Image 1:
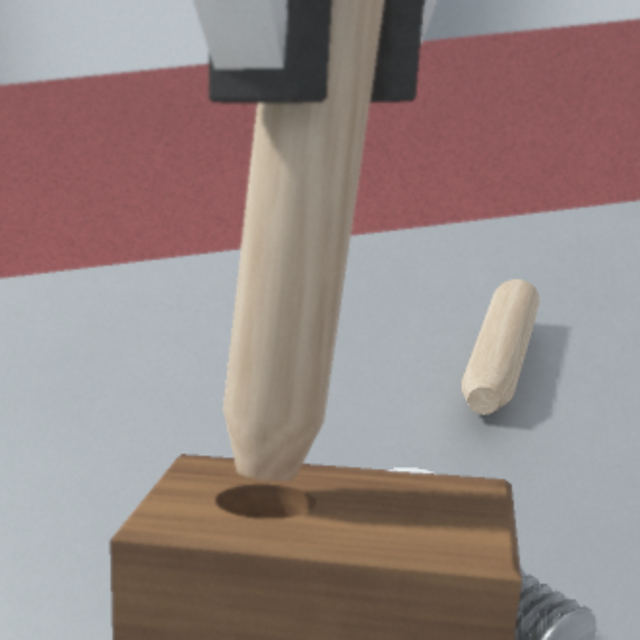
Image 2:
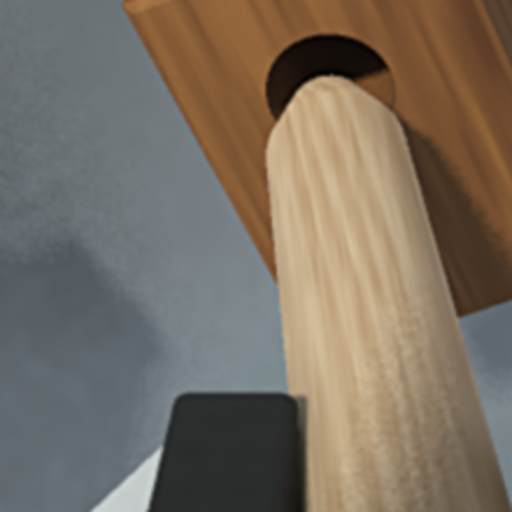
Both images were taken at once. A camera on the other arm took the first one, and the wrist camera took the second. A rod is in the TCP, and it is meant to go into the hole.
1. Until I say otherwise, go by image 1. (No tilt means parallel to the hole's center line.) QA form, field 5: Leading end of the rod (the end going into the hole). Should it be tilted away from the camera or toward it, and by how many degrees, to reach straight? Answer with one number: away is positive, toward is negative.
8°
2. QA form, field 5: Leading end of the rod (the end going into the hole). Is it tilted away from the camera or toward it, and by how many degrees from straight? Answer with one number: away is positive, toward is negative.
-8°
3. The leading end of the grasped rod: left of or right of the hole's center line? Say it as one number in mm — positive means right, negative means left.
0
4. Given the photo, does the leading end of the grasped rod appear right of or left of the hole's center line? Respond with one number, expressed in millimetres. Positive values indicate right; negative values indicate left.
0
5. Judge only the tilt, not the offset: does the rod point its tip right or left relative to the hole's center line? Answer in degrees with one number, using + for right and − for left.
-5
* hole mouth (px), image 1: (265, 500)
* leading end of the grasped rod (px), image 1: (266, 474)
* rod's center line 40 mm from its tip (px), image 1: (307, 150)
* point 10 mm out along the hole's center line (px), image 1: (267, 428)
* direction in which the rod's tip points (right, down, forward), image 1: [-0.10, 0.95, 0.28]
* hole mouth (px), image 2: (330, 92)
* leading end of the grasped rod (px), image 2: (328, 110)
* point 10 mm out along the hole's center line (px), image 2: (323, 144)
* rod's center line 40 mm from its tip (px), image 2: (383, 398)
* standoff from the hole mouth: 4 mm
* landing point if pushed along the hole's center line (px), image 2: (330, 91)
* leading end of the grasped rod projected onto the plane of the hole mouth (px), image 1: (265, 500)
